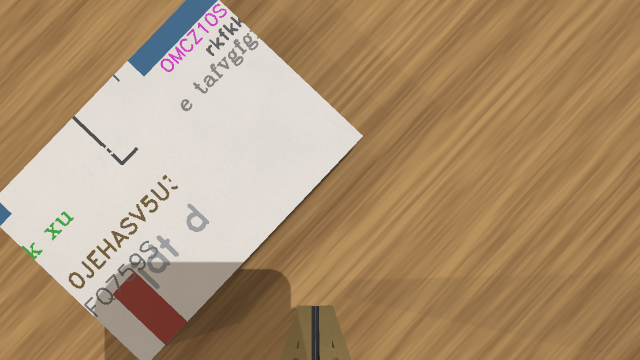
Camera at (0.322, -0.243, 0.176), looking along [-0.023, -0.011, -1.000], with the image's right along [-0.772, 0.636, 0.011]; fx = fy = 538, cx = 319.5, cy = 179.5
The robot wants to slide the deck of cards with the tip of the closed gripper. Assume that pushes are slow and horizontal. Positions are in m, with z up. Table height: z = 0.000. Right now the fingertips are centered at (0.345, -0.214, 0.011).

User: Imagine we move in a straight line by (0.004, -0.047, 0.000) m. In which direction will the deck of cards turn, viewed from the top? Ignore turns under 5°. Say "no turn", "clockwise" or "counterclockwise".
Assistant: no turn

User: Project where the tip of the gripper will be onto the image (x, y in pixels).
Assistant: (207, 201)

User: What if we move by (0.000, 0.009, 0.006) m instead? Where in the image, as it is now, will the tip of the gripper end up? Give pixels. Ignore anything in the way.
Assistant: (333, 339)
